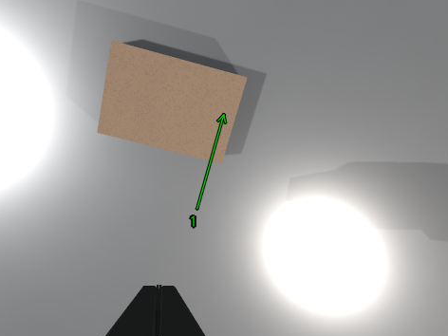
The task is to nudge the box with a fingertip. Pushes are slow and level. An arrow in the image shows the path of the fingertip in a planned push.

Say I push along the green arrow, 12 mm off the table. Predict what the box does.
It slides, and turns counterclockwise by about 35° (seen from above).
